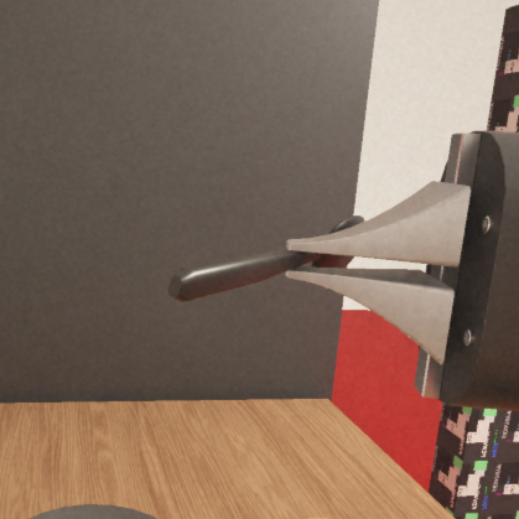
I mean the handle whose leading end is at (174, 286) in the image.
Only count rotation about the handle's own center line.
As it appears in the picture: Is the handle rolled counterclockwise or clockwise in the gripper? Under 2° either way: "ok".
clockwise
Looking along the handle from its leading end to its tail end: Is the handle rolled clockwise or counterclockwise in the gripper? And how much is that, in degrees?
19.5° clockwise
